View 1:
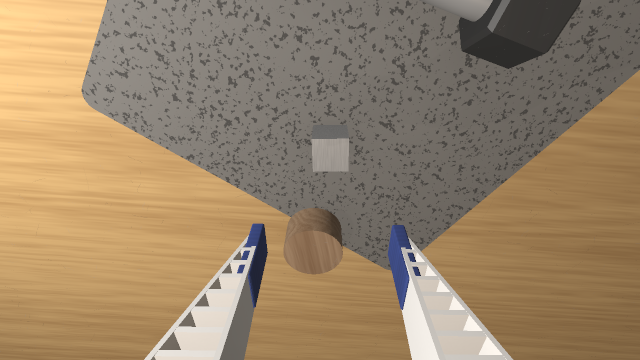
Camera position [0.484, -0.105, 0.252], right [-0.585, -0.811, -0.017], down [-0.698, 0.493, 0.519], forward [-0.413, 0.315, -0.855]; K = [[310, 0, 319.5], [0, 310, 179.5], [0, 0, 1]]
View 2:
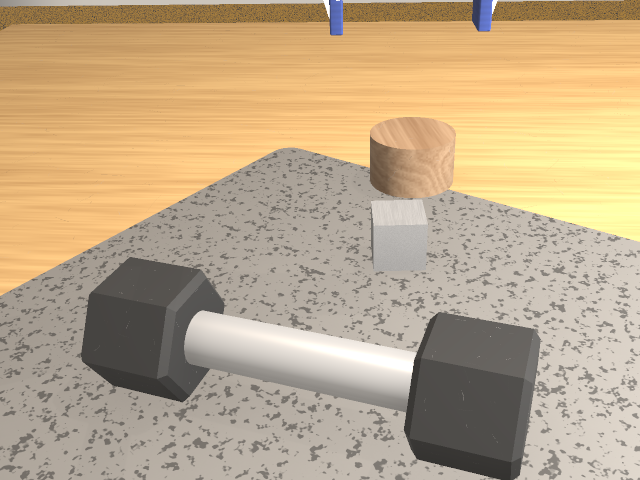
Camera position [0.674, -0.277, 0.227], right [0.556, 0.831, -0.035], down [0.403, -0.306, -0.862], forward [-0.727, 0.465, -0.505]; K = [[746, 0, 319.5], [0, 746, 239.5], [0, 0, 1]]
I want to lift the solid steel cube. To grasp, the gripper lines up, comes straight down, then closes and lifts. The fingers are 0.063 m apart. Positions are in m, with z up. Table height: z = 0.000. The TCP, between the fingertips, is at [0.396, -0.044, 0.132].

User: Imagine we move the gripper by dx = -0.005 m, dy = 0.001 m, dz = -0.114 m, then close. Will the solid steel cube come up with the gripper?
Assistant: Yes.
